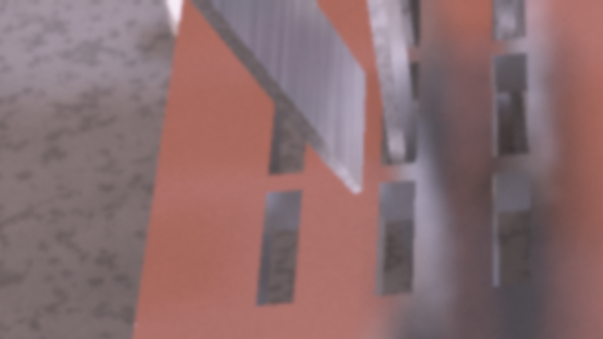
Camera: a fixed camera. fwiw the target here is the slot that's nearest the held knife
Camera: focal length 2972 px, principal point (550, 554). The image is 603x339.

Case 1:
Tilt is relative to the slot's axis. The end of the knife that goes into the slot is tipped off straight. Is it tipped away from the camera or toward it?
away
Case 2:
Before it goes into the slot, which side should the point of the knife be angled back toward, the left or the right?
It should be angled back toward the left.
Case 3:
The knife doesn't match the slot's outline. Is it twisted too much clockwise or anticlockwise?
clockwise
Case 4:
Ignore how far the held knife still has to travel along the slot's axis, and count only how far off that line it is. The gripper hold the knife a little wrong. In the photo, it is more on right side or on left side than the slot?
Left side
